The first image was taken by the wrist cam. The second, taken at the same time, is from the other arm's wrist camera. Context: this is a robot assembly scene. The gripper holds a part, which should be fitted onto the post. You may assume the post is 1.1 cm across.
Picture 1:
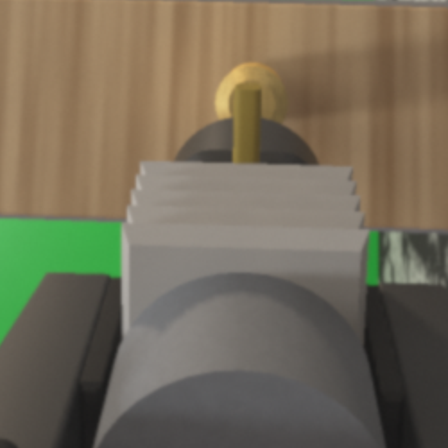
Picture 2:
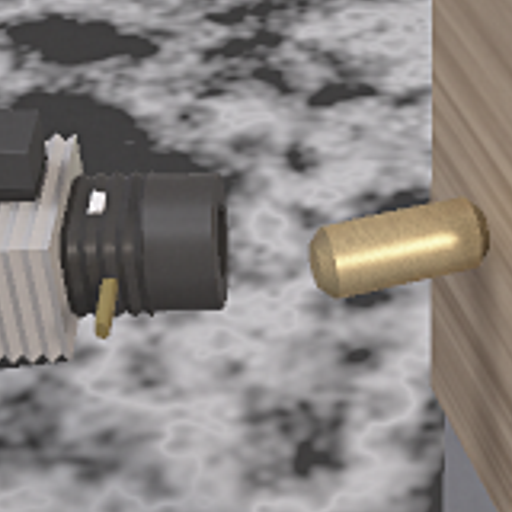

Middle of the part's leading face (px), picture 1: (245, 188)
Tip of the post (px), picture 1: (251, 103)
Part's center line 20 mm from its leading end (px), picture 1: (243, 280)
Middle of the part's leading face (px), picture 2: (221, 241)
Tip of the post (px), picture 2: (315, 266)
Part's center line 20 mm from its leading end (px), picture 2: (90, 245)
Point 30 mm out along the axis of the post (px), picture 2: (116, 309)
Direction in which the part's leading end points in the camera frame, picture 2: [1.00, -0.03, -0.07]
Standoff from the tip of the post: 11.6 mm
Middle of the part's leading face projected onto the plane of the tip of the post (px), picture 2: (295, 225)
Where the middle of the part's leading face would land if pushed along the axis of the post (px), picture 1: (247, 174)
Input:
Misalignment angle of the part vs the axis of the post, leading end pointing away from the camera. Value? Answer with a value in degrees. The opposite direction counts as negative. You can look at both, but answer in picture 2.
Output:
-15
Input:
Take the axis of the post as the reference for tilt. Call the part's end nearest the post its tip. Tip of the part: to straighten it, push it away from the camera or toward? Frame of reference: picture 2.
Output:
Away
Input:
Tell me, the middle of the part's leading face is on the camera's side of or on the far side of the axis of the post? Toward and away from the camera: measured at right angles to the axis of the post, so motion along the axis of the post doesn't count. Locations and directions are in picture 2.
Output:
Far side
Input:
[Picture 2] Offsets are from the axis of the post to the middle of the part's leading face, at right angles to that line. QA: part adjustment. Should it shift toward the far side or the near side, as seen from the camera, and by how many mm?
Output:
Near side, 7.7 mm
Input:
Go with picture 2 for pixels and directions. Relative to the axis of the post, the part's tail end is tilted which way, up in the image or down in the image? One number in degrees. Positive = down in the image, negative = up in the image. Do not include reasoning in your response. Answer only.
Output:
-10
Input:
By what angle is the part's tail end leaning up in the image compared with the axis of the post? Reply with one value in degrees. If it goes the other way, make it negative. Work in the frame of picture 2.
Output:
+10
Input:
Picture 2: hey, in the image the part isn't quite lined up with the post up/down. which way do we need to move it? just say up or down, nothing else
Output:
down
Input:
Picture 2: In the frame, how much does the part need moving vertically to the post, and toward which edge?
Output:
6.5 mm, toward the bottom edge
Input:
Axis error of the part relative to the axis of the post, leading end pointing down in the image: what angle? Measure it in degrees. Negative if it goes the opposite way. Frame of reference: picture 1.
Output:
-18
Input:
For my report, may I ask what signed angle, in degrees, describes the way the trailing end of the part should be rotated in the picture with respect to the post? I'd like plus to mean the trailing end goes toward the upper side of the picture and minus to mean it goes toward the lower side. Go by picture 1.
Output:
+18°
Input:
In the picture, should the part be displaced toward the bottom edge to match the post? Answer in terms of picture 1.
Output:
No
